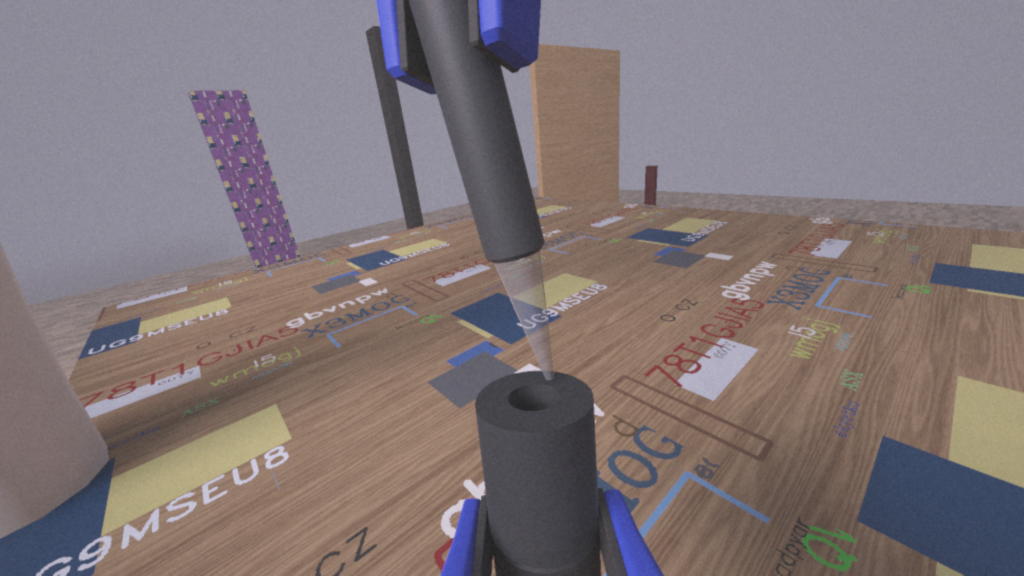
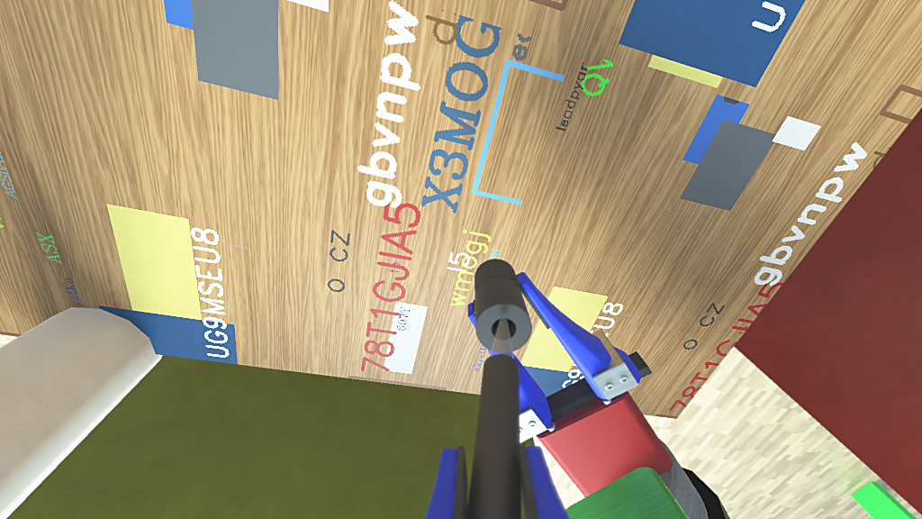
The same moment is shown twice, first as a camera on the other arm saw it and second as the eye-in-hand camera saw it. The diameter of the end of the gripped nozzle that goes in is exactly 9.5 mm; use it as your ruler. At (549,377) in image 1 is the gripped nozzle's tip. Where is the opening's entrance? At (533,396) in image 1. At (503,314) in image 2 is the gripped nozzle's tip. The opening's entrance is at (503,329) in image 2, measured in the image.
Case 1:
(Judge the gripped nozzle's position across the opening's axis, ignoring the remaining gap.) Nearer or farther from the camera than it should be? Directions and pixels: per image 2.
nearer

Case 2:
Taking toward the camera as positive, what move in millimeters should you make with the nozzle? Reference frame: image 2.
-7.2 mm

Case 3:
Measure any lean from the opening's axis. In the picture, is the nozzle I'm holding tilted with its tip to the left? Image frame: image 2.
No

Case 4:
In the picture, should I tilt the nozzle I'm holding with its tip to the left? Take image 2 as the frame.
Yes

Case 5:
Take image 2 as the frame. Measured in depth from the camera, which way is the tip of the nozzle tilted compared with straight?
Toward the camera

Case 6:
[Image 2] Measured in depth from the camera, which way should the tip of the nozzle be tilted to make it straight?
Away from the camera

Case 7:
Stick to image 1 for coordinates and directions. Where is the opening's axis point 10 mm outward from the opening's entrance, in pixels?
(529,350)

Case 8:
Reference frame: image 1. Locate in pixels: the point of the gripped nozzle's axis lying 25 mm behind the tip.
(520,270)

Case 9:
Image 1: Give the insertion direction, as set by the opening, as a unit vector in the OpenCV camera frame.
[0.09, 0.97, 0.22]

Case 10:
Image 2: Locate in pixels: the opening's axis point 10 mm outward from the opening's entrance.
(506,342)

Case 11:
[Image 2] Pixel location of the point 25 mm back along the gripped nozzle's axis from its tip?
(501,358)

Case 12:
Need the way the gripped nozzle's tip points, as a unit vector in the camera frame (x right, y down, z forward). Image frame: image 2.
[0.14, -0.47, 0.87]

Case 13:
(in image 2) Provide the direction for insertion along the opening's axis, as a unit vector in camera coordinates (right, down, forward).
[0.03, -0.33, 0.94]

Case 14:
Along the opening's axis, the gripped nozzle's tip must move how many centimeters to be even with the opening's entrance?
0.08 cm

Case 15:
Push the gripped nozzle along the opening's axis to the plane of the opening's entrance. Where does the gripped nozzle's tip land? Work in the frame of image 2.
(503,313)

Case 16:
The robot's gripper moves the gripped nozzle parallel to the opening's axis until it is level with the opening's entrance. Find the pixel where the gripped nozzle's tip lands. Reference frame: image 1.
(550,381)

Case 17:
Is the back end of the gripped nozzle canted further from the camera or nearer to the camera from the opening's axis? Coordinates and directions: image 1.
nearer

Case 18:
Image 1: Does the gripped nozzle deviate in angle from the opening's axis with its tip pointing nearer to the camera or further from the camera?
further
